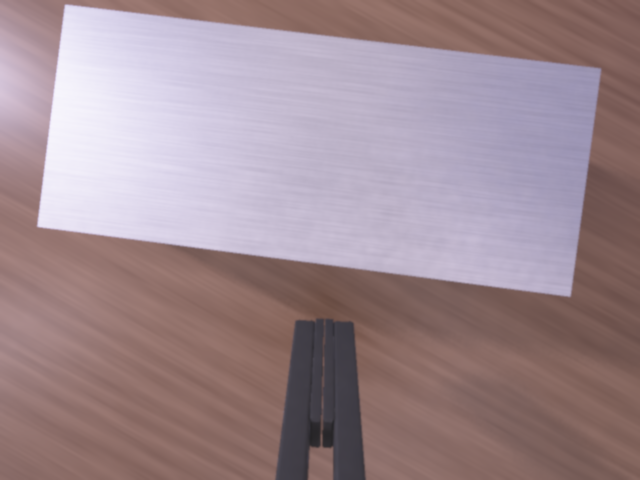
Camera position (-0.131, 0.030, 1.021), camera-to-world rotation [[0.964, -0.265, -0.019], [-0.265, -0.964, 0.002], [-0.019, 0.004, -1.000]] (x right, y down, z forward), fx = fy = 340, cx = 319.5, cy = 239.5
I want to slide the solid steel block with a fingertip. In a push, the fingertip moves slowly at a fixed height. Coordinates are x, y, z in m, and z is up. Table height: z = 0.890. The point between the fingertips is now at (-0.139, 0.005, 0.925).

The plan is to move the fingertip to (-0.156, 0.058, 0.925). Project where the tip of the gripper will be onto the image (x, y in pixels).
(217, 167)

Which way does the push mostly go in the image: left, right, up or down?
up

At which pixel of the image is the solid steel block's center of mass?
(317, 168)

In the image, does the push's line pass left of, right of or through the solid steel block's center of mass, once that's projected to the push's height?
Left of it

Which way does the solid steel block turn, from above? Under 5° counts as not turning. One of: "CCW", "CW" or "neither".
CW

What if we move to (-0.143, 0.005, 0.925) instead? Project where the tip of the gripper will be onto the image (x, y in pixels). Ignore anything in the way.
(309, 335)

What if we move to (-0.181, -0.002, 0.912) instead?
(203, 375)

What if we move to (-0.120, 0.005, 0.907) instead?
(378, 302)

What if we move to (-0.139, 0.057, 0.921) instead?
(277, 158)
